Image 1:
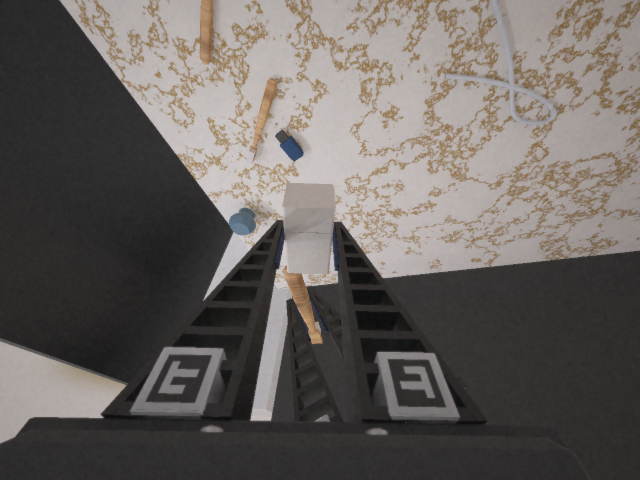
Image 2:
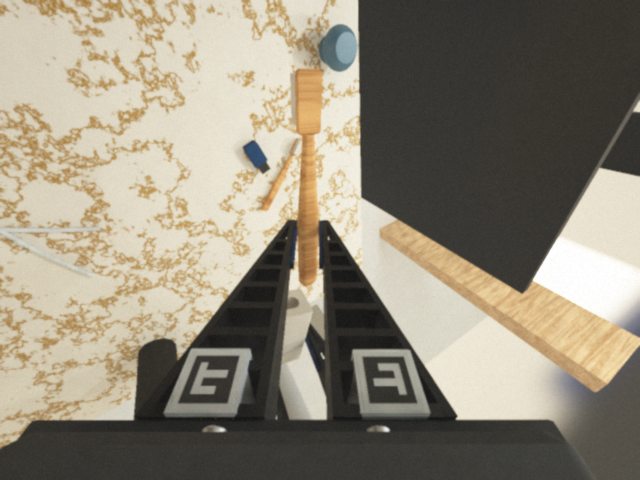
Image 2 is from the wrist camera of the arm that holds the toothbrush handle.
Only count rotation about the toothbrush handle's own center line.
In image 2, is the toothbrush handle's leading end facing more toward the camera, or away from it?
Away
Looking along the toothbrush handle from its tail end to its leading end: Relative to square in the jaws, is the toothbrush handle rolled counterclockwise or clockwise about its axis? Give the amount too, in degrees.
24° counterclockwise
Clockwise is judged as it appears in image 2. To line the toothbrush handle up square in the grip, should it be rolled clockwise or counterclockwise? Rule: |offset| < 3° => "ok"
Clockwise
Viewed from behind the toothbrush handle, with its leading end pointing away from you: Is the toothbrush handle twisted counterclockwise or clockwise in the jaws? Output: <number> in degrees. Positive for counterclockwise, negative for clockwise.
24
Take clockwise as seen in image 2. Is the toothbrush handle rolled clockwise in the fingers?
No
